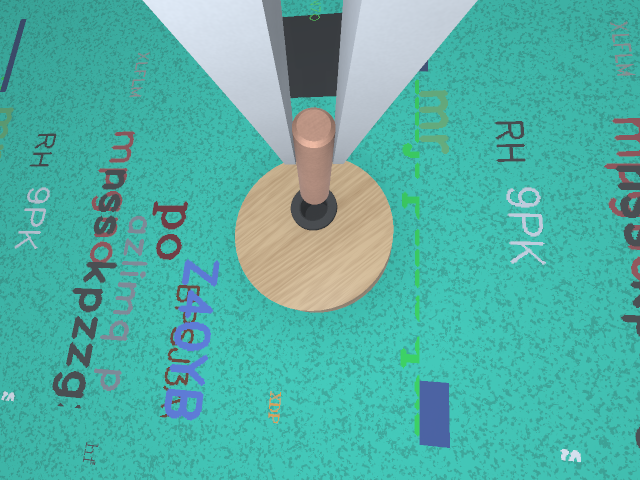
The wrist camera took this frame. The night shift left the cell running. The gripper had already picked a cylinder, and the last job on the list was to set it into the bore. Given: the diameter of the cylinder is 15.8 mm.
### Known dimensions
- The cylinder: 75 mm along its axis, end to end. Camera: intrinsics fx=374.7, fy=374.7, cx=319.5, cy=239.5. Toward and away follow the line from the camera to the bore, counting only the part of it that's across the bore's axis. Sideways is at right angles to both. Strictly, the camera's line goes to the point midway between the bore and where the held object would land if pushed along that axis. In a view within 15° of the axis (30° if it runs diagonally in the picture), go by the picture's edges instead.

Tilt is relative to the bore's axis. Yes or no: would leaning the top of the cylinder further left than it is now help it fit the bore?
yes
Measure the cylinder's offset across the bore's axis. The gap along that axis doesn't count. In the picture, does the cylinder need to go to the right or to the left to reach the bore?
It needs to go to the left.
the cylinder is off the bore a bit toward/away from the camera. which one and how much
away, 1 mm
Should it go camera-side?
Yes.
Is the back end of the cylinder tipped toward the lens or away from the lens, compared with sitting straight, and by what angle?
Toward the lens, 7°
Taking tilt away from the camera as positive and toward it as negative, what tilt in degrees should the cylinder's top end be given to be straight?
+7°
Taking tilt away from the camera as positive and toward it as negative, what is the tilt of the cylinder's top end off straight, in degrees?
-7°
